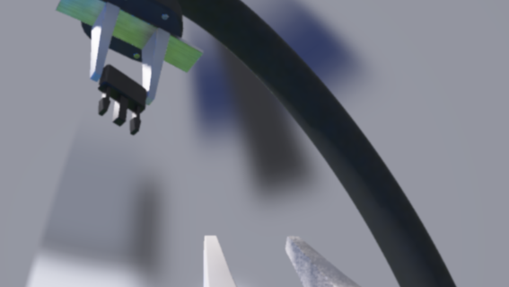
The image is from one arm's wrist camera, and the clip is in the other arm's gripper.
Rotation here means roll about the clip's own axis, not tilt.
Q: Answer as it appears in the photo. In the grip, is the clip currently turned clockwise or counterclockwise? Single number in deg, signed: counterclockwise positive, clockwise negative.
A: -10

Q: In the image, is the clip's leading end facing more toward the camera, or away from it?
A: toward
